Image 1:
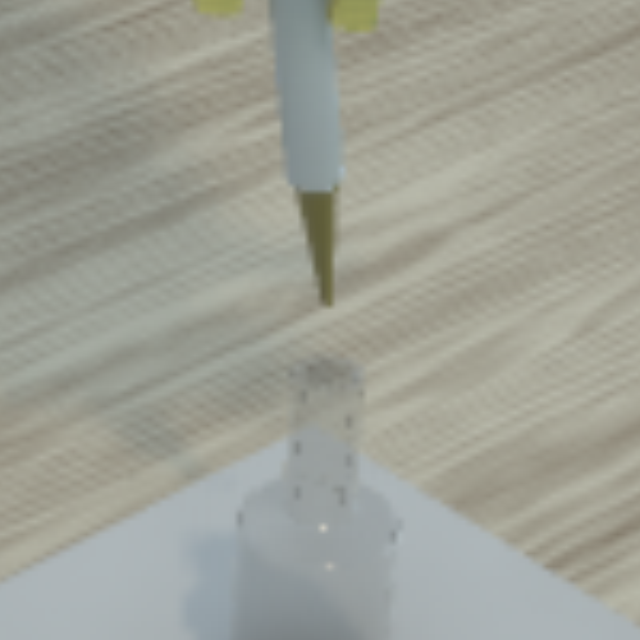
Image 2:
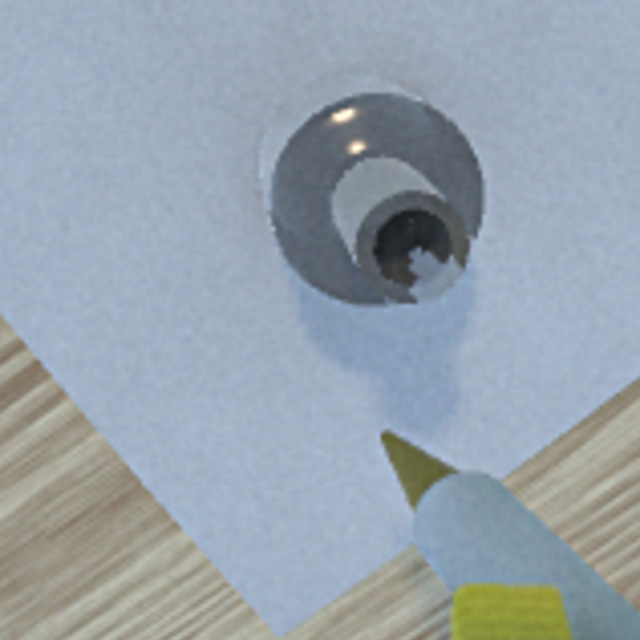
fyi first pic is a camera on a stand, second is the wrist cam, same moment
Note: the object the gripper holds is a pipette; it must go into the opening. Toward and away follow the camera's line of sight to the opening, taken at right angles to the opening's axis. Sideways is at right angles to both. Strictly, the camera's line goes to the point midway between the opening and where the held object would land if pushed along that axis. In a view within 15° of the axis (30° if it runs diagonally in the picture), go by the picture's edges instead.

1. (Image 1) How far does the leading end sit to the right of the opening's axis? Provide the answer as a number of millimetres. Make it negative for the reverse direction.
-1
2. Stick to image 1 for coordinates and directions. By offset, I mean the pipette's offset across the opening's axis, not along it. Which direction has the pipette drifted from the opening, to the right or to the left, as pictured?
It has drifted to the left.
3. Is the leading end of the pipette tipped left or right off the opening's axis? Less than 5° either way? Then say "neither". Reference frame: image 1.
right
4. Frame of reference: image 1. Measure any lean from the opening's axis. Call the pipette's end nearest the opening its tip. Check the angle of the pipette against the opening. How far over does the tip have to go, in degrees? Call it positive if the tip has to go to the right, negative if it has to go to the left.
-8°
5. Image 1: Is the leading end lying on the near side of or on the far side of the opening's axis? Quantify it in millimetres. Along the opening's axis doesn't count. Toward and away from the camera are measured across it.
far side, 23 mm
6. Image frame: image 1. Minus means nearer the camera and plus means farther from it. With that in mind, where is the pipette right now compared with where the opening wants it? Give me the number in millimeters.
+23 mm
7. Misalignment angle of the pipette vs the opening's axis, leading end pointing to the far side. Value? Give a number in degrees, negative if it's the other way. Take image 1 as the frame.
3
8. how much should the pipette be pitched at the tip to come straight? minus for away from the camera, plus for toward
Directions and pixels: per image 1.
+3°
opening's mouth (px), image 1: (328, 374)
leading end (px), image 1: (327, 305)
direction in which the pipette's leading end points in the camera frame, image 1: [0.06, 0.86, 0.50]
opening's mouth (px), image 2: (412, 248)
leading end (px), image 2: (386, 436)
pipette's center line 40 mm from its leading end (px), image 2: (501, 561)
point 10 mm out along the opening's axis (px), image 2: (426, 266)
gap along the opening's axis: 0 mm
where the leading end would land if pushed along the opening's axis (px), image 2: (386, 435)
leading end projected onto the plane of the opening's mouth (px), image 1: (327, 307)
